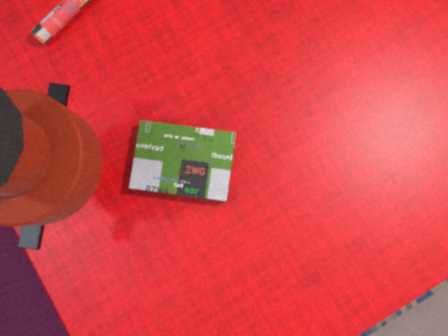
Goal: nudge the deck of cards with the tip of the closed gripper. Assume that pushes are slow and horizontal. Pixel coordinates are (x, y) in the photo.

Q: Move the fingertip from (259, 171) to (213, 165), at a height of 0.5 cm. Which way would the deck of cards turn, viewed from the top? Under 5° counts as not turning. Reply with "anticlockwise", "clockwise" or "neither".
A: neither
